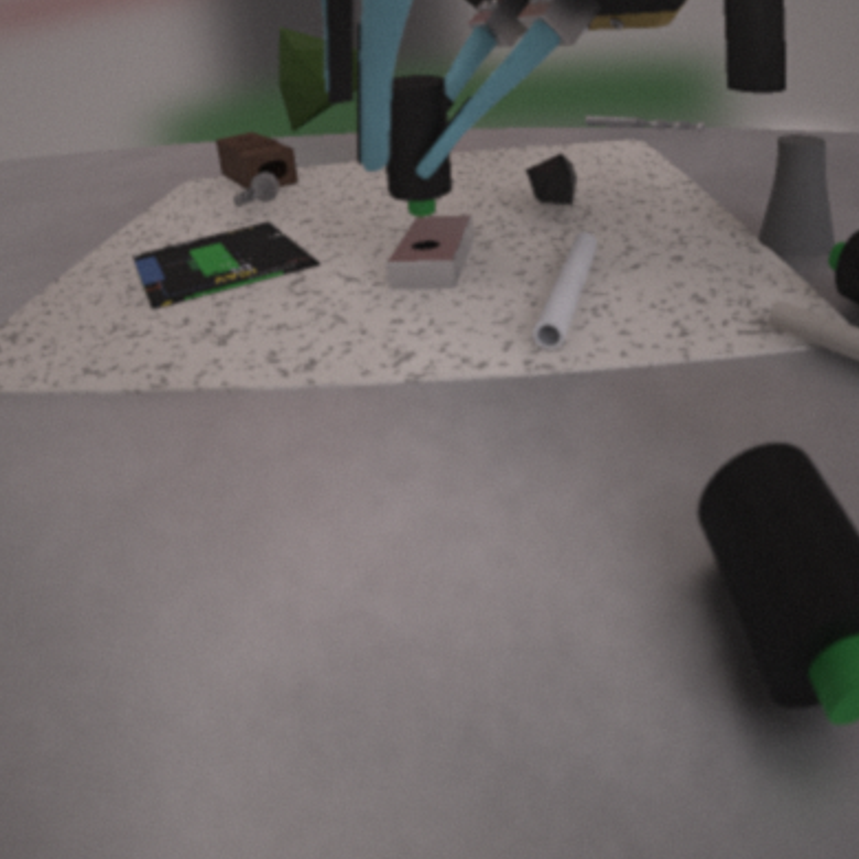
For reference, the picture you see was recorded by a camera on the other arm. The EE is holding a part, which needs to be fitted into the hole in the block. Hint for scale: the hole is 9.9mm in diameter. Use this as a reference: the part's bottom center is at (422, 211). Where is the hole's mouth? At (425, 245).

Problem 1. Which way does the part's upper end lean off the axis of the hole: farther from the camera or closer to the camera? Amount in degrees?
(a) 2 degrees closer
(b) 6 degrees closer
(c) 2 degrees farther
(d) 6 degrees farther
b

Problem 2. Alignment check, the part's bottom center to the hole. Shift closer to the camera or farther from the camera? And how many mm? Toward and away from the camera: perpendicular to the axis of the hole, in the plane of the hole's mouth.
Unclear from this view: somewhere between 5.0 mm closer and 5.0 mm farther. A closer look or another angle would help.

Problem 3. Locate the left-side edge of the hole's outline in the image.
(410, 246)

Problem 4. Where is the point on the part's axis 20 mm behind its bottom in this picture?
(417, 153)

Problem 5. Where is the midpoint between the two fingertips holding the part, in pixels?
(407, 169)

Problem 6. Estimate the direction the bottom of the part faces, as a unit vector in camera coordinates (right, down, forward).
[0.12, 0.89, 0.45]

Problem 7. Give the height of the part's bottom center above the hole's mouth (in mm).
11.7

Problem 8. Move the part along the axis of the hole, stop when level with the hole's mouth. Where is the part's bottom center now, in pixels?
(425, 245)

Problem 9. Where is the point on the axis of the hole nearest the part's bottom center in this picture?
(422, 211)

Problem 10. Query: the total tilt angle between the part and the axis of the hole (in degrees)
6
